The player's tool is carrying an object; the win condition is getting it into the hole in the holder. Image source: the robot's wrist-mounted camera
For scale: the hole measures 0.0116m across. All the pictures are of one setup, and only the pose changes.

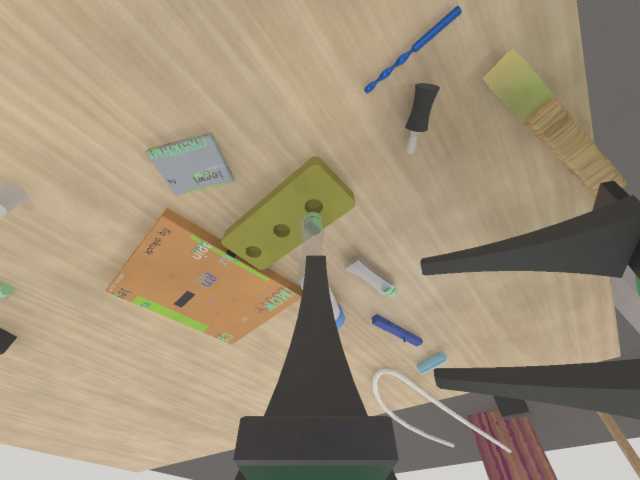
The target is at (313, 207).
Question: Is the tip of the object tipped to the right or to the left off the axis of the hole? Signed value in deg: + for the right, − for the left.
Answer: 0
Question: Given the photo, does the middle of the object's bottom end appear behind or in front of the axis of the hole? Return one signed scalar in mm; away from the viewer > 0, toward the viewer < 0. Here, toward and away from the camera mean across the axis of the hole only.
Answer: 0.0
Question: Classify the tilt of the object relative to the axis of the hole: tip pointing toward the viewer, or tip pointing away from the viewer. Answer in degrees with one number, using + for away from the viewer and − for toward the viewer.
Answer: 0

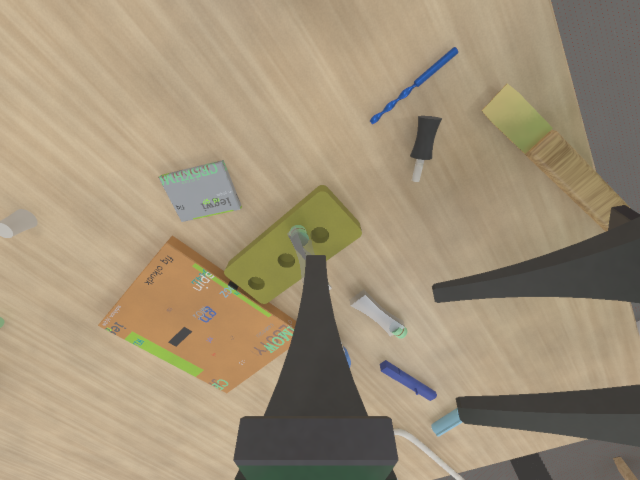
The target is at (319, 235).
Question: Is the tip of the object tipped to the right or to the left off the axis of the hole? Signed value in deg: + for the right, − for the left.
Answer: -15
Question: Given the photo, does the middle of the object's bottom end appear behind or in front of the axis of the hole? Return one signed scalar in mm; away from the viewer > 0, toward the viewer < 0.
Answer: -2.1

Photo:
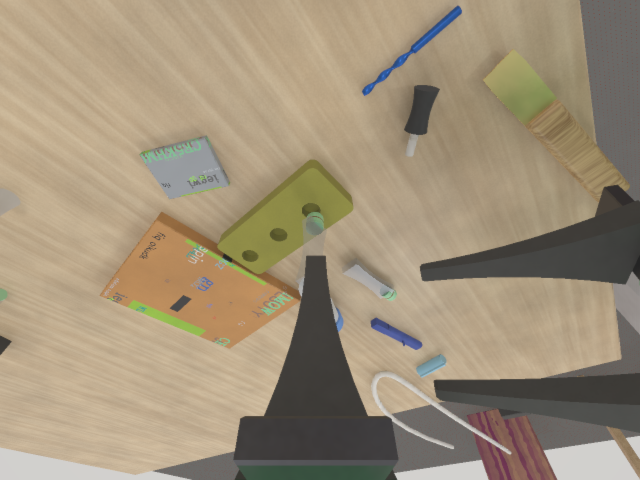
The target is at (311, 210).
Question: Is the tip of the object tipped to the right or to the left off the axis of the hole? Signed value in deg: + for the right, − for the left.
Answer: 2
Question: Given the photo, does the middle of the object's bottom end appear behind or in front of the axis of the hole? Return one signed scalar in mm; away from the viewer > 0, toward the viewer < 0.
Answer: 0.2
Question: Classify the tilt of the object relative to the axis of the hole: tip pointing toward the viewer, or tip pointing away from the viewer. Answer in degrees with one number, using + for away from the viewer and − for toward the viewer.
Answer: 0

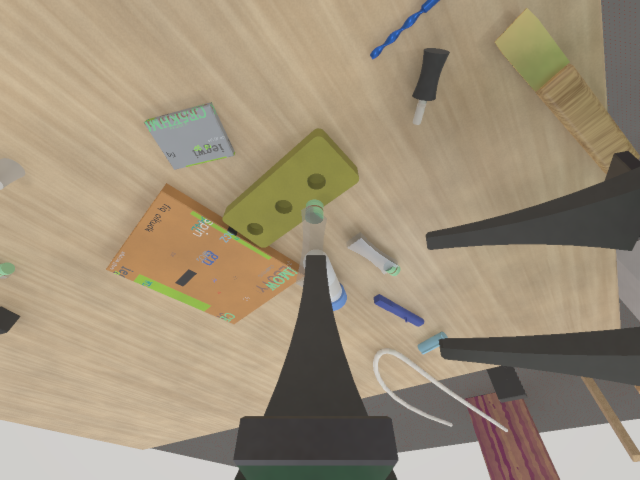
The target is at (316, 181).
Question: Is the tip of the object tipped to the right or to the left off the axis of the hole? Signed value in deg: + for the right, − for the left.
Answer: 1
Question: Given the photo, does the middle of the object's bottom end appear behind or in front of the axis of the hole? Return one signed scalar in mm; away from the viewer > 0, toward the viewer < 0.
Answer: 3.2
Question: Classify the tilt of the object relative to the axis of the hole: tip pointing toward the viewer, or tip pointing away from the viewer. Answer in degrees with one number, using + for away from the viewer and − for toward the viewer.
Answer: -10

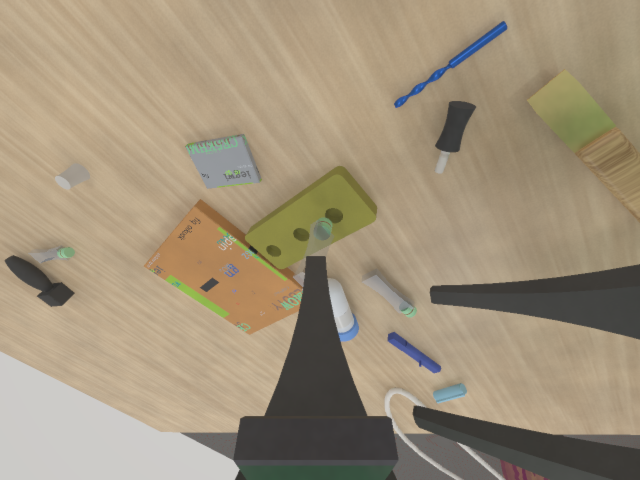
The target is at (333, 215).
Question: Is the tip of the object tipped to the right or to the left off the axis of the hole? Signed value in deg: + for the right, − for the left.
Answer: -1
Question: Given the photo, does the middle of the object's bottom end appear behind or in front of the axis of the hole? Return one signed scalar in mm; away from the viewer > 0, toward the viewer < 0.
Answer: 1.2
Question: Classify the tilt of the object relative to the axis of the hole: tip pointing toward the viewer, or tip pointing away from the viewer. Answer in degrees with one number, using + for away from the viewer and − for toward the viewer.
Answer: 6

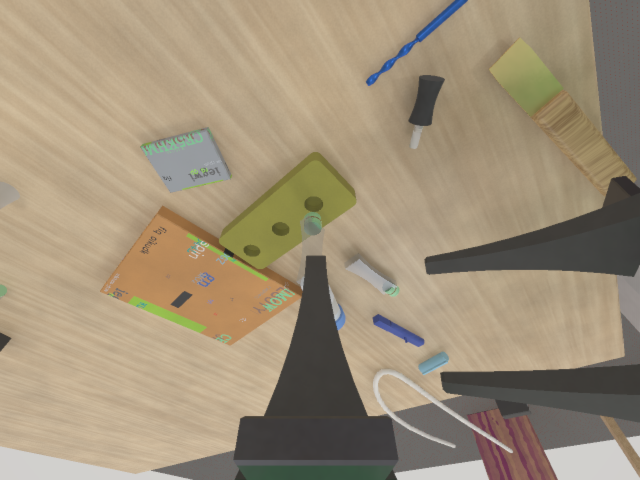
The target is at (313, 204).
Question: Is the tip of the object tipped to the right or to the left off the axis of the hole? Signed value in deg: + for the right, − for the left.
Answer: 0
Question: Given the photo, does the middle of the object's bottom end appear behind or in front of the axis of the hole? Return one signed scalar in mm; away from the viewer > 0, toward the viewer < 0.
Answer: 4.4
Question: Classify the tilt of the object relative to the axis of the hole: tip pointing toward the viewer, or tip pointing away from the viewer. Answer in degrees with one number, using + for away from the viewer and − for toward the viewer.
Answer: 0

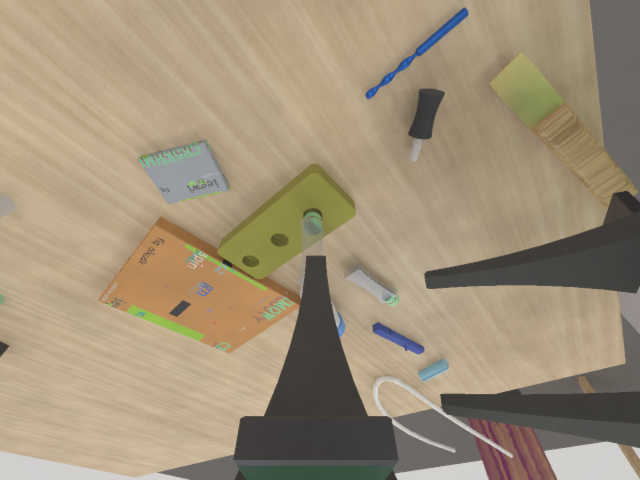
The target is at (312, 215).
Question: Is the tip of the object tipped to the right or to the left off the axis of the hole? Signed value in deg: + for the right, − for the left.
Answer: 0
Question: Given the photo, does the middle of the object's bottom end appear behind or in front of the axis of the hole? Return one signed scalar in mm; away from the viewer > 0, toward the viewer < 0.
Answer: 0.0
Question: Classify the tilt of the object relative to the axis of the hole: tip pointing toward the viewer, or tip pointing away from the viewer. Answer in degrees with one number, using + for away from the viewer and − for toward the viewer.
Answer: 0

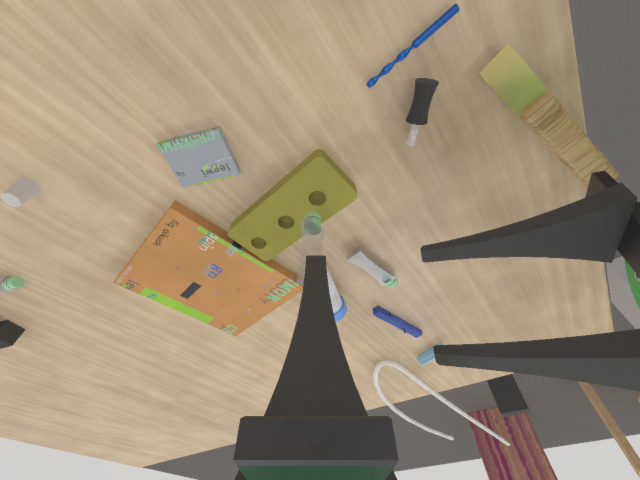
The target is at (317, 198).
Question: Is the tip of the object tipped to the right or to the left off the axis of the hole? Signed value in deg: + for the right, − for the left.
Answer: 0
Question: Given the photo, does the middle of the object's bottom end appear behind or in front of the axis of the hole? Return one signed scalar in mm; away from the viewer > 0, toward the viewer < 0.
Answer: 0.2
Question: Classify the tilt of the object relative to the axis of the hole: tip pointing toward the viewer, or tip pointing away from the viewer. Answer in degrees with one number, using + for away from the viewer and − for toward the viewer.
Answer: 0
